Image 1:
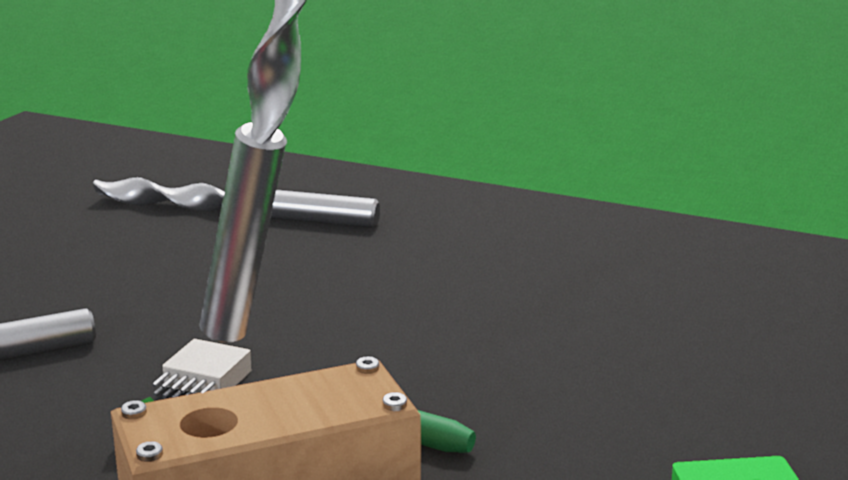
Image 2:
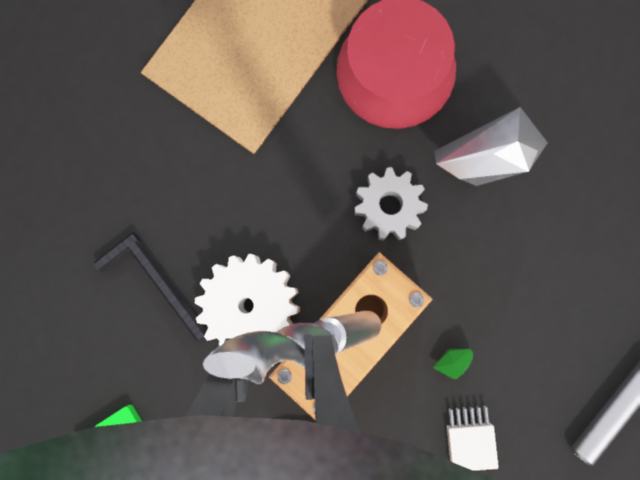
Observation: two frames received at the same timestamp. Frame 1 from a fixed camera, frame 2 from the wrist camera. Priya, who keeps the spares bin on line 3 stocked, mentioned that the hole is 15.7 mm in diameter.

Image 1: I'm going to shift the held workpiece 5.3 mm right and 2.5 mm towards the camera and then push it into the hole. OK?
Not yet. That move goes the wrong way. Tilt the held workpiece's tail end 12° left and 9° away from the camera, pivoting on its leading end. Move the held workpiece 5.3 mm left and 2.5 mm towards the camera. Then slide it straight in.
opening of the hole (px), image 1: [208, 422]
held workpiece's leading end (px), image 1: [222, 331]
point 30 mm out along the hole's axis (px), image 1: [201, 322]
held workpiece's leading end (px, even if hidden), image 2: [367, 325]
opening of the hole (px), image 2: [371, 311]
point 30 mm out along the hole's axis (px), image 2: [374, 313]
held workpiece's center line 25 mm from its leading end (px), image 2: [352, 329]
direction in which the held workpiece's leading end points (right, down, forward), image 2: [0.30, 0.07, 0.95]
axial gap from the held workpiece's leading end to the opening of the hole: 25.7 mm
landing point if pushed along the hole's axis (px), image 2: [365, 322]
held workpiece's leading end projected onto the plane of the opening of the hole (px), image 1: [228, 415]
